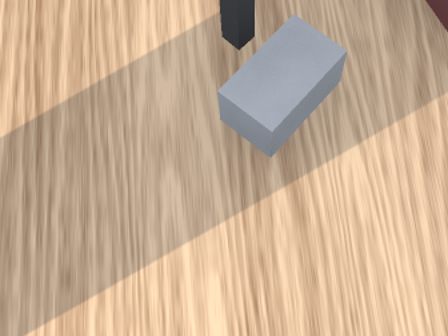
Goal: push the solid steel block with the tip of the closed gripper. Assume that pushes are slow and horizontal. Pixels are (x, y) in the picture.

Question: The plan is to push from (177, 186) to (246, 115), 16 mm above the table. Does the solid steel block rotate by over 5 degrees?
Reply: No.
